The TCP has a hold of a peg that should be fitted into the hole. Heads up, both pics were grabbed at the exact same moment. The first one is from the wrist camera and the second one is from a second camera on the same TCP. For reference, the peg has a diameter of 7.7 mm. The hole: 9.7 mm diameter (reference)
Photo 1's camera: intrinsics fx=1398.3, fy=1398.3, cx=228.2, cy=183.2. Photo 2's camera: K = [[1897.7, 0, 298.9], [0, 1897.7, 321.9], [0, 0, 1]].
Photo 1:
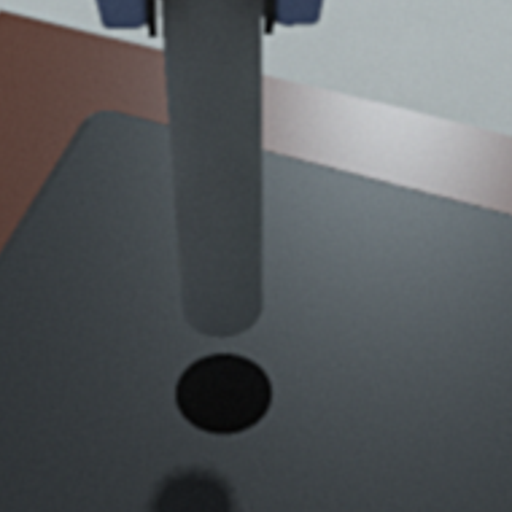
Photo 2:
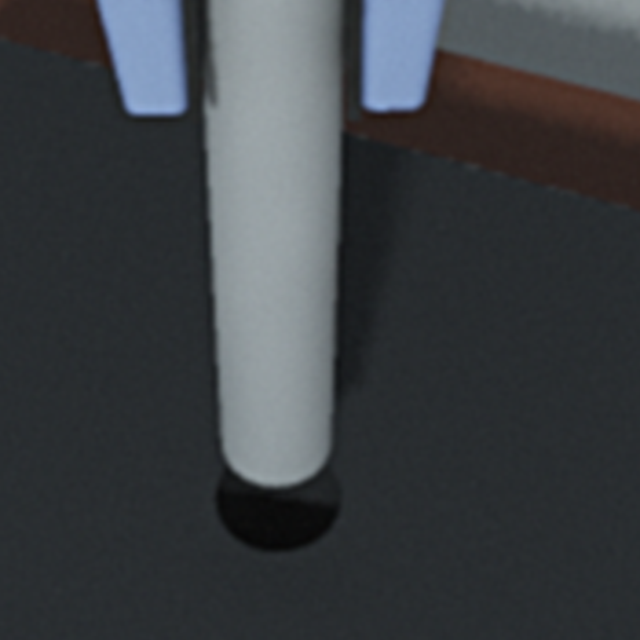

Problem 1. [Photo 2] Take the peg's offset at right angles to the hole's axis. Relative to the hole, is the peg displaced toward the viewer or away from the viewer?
Toward the viewer
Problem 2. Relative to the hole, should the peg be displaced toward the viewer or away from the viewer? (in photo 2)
Away from the viewer
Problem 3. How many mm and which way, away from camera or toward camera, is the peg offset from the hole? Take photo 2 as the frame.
2.2 mm toward the camera.
